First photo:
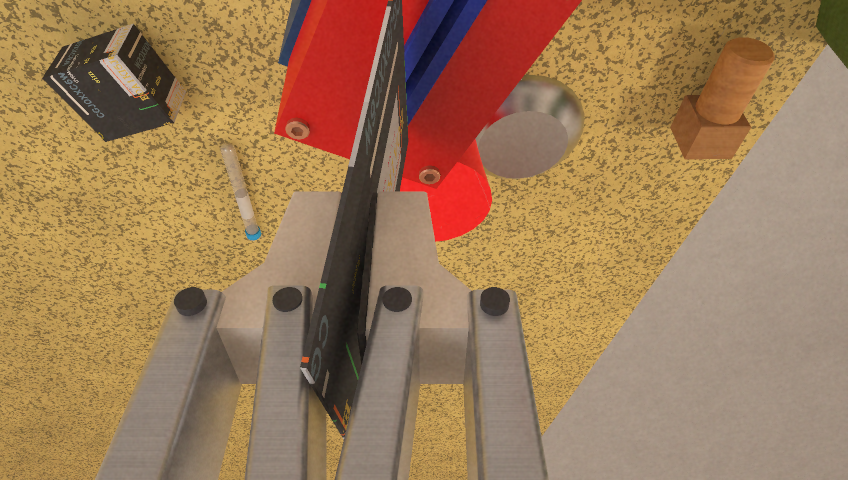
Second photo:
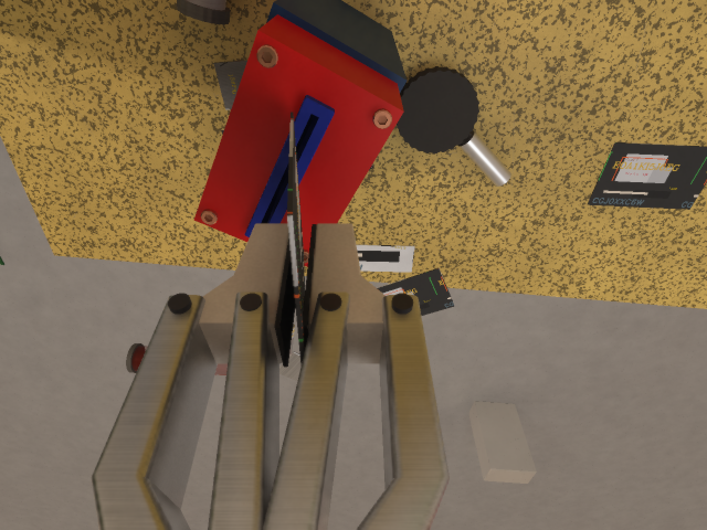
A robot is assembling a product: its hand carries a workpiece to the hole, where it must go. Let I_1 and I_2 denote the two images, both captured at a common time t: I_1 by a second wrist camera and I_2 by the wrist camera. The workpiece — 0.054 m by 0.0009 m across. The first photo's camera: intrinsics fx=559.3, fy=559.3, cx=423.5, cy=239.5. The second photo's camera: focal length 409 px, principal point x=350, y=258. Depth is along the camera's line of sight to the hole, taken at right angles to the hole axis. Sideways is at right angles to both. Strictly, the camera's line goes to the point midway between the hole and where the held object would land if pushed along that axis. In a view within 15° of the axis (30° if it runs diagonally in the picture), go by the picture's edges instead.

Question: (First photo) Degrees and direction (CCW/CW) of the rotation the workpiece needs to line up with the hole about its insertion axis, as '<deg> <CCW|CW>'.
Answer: 28 CW

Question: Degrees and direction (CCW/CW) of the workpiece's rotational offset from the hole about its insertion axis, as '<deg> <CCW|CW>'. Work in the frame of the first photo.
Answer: 28 CCW

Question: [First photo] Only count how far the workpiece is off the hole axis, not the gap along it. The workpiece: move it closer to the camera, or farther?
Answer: Farther

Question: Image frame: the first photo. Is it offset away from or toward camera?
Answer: Toward

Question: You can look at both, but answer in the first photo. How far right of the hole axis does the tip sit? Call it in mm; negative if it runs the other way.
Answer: -5

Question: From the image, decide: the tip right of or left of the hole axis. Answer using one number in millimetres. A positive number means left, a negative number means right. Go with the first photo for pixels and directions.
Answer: 5

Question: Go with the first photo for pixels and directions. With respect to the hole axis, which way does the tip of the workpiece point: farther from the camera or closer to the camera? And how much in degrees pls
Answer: 7° closer

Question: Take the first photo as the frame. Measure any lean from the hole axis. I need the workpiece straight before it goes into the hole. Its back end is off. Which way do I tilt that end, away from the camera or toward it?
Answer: Toward the camera.

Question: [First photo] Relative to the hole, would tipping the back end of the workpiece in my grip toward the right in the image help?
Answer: Yes

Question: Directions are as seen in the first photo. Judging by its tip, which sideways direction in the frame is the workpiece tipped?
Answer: Right

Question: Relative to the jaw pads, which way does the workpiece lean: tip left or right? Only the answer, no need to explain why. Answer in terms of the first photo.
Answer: Right

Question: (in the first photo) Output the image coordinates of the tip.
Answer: x=403, y=68

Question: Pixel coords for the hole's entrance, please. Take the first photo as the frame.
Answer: x=424, y=62

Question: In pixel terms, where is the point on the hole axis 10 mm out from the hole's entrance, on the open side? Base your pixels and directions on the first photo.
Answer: x=425, y=86

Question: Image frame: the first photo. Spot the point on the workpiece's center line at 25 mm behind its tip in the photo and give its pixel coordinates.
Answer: x=388, y=145

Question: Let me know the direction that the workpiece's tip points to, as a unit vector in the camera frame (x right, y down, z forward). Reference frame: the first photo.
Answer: [0.12, -0.85, 0.51]

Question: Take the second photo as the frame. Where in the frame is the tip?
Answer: x=297, y=186

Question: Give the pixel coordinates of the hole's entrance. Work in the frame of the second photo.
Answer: x=284, y=180

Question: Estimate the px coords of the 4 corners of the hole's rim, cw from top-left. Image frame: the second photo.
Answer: x=311, y=113, x=319, y=117, x=263, y=235, x=256, y=232

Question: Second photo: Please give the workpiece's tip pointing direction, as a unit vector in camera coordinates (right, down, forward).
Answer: [-0.12, -0.51, 0.85]

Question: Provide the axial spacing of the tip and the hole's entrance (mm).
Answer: 3

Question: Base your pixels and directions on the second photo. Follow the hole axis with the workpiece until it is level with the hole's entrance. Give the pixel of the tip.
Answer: x=298, y=182

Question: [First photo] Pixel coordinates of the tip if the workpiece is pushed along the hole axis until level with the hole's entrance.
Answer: x=403, y=60

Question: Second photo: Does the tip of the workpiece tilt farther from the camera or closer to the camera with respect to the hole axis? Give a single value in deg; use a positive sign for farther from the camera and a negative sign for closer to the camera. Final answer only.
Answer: 9

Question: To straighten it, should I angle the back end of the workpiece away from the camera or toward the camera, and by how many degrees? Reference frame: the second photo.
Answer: Away from the camera, 9 degrees
